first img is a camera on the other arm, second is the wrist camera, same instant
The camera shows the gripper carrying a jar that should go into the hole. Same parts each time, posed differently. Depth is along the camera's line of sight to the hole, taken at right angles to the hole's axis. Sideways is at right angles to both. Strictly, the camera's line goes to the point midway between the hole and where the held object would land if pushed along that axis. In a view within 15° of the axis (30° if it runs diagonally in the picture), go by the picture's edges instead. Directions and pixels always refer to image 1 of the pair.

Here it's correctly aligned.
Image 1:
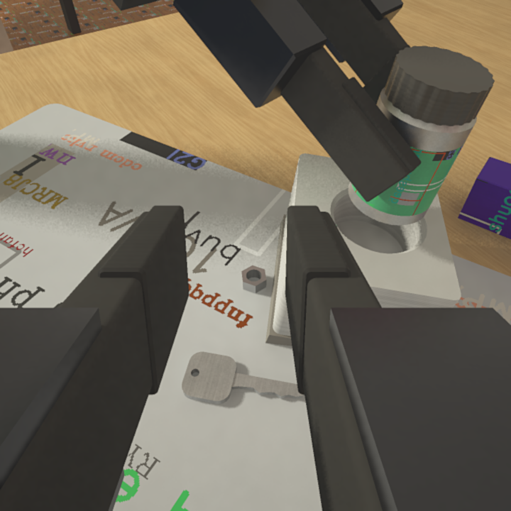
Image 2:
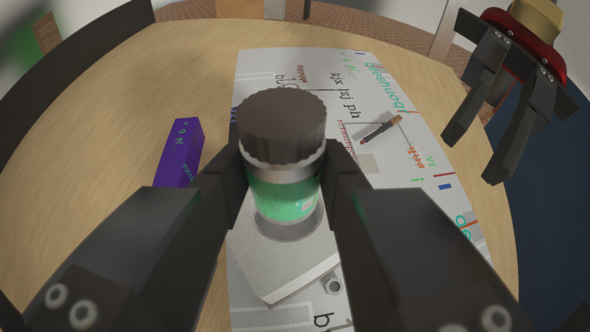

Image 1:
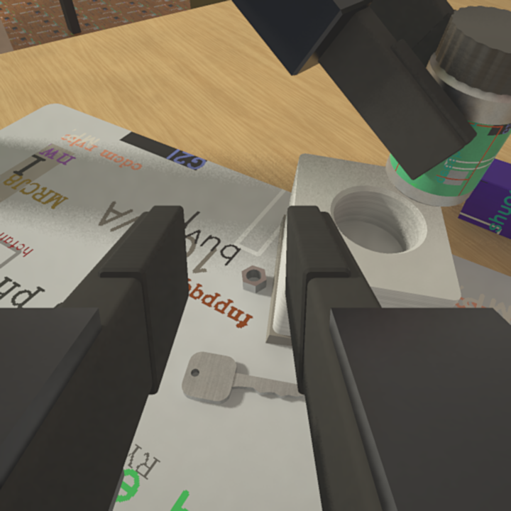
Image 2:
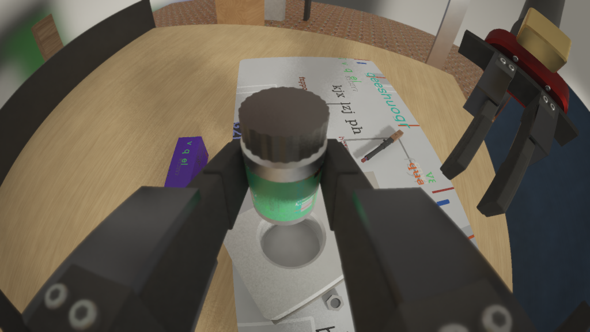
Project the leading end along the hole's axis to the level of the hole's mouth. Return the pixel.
(402, 225)
